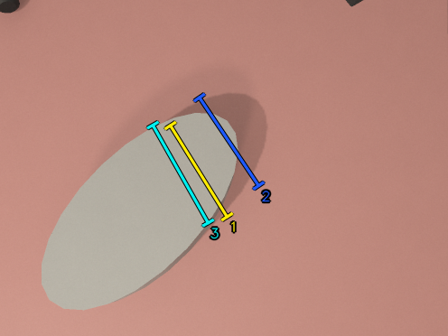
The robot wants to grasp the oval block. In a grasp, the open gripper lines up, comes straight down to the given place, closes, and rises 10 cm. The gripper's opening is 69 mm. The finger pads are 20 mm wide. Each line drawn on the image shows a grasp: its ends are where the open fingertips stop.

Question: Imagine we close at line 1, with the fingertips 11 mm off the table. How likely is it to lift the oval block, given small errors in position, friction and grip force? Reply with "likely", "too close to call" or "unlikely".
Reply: likely
